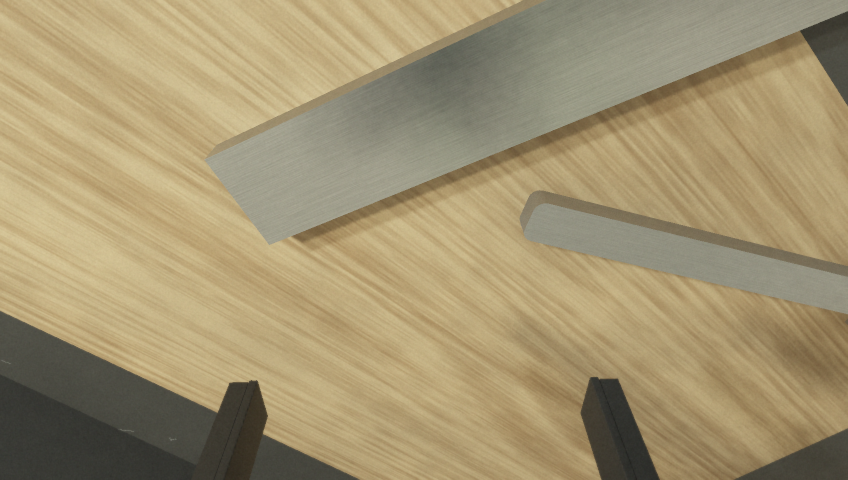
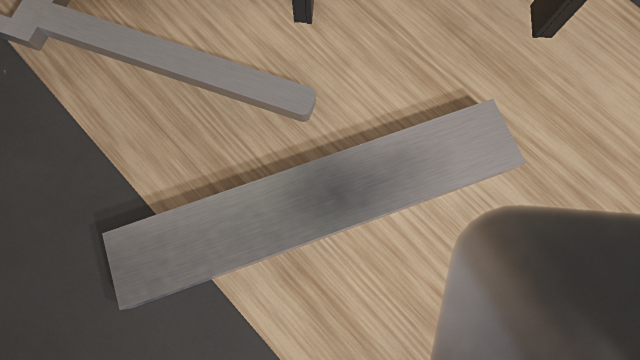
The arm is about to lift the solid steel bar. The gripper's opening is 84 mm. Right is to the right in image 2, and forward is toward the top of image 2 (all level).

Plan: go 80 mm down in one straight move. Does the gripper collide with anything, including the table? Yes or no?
No
